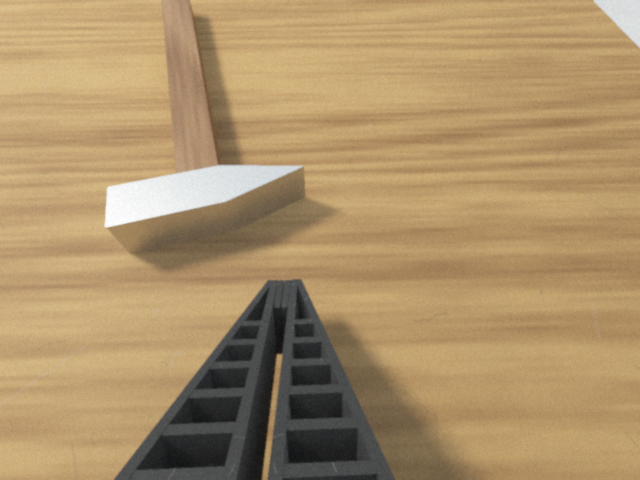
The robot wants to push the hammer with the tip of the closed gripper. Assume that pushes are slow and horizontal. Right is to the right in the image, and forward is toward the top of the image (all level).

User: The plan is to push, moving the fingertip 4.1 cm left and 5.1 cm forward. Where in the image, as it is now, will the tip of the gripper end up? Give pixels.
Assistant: (197, 190)

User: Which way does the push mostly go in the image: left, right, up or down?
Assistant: up

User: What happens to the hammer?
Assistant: It slides along with almost no turn.
